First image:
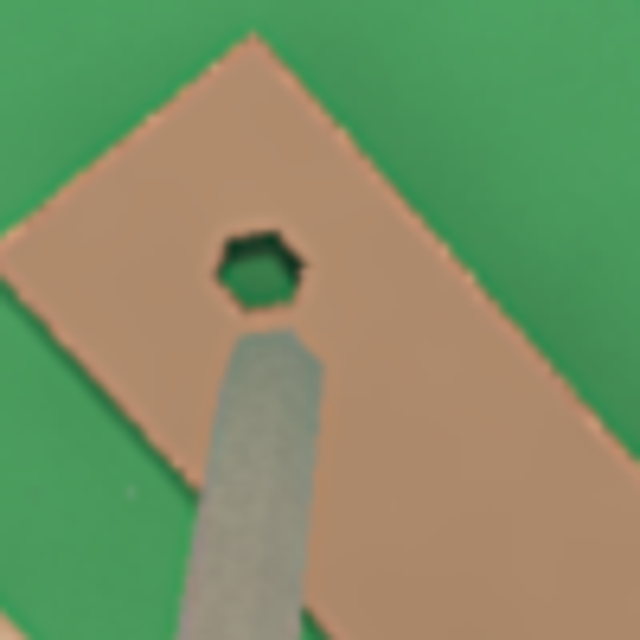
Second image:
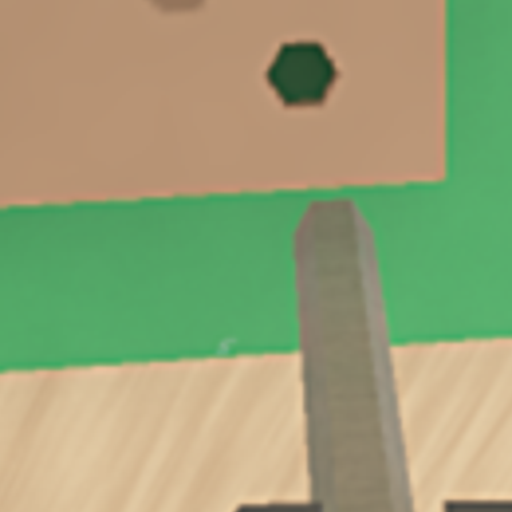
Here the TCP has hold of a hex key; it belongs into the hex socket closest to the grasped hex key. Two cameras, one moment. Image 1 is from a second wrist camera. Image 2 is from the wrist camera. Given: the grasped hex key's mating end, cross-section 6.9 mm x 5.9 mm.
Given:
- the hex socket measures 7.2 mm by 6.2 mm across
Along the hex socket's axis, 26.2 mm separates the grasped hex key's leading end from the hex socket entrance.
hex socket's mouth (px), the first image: (259, 274)
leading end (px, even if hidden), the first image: (272, 371)
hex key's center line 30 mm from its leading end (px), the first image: (242, 600)
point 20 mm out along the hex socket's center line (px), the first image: (232, 379)
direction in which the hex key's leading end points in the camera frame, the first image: [0.06, -0.28, 0.96]
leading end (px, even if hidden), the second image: (332, 230)
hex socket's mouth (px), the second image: (302, 75)
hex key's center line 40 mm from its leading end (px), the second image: (357, 467)
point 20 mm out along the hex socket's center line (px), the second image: (320, 152)
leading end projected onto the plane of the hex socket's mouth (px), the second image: (307, 121)
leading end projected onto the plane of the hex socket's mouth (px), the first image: (304, 233)
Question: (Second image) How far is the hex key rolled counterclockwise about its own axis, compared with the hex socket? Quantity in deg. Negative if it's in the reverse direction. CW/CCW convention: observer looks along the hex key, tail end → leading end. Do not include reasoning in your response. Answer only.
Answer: 0
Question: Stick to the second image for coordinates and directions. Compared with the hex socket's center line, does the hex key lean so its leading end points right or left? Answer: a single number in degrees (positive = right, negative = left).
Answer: 3
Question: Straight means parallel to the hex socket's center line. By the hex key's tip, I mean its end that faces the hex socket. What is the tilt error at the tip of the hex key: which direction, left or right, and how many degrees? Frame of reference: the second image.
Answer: Right, 3°
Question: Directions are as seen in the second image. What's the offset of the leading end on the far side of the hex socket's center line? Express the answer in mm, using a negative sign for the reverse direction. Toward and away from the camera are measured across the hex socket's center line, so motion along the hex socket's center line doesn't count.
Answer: 4.6
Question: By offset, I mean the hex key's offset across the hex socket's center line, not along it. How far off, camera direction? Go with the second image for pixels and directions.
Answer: 4.6 mm too far from the camera.
